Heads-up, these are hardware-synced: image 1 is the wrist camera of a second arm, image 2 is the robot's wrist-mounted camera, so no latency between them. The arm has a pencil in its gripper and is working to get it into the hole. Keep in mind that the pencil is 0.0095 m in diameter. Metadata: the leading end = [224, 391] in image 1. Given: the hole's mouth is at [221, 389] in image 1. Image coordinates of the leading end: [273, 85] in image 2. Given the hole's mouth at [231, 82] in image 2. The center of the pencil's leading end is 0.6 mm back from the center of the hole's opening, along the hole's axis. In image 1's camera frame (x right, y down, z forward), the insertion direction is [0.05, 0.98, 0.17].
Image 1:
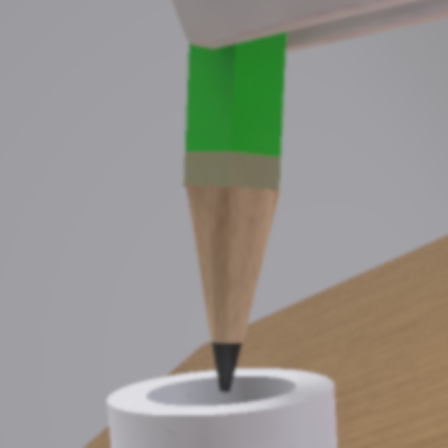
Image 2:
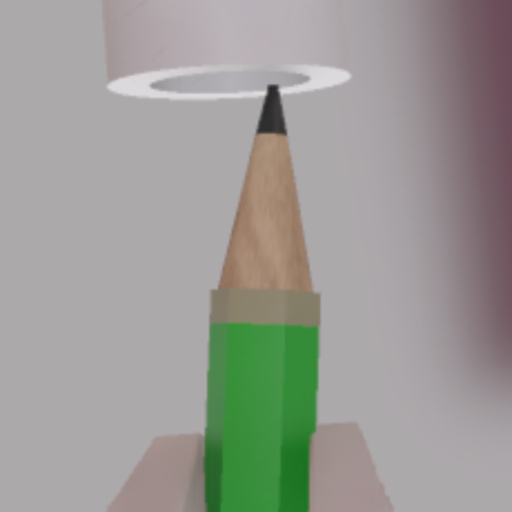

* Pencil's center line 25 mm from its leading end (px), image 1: [236, 106]
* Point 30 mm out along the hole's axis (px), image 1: [198, 55]
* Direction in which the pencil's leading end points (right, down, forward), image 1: [-0.05, 1.00, 0.08]
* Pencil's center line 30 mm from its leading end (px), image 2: [260, 435]
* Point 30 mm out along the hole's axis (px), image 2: [255, 426]
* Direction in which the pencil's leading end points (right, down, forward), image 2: [0.03, -1.00, 0.05]
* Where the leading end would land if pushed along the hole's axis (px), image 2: [272, 79]
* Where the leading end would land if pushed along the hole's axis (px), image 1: [225, 397]

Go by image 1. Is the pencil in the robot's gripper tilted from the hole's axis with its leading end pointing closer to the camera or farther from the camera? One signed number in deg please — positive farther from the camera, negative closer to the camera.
-4.7

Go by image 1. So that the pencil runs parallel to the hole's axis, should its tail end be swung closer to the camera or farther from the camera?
Closer

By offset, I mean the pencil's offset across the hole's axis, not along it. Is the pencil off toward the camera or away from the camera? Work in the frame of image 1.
toward the camera

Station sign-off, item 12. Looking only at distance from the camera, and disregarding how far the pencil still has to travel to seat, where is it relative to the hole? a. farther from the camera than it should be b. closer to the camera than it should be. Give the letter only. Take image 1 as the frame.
b
